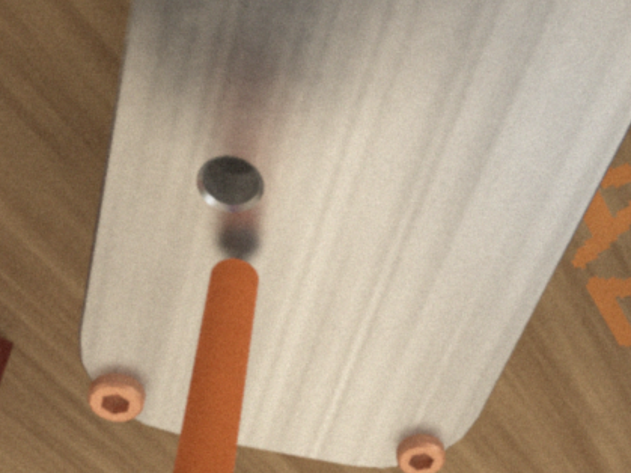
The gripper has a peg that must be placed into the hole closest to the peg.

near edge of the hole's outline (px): x=233, y=160
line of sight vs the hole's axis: 33°
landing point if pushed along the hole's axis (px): x=237, y=260
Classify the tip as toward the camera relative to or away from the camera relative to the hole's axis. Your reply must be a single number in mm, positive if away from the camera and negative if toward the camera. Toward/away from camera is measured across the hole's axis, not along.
9
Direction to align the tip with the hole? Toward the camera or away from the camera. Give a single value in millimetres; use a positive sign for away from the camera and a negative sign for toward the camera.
-9
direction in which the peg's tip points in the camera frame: [-0.09, -0.70, 0.71]
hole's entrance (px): x=230, y=184
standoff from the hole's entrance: 3 mm
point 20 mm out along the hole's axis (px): x=212, y=306
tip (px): x=234, y=277
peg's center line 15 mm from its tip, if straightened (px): x=222, y=372
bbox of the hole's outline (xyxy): [201, 160, 258, 207]
